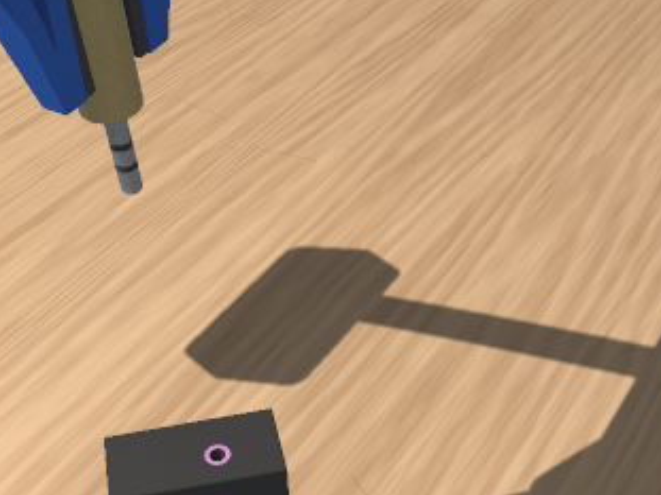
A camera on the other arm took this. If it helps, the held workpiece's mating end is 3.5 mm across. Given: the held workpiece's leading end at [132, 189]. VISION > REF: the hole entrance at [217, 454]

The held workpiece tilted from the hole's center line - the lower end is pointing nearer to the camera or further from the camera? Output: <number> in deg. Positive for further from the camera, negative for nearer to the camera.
1
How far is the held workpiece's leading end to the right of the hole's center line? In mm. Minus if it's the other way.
-6
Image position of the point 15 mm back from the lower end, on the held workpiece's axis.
[109, 98]
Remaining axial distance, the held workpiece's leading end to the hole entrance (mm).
68 mm
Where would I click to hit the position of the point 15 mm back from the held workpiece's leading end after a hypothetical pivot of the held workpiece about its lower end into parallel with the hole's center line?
[112, 97]
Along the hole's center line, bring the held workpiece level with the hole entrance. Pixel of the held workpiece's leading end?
[191, 457]
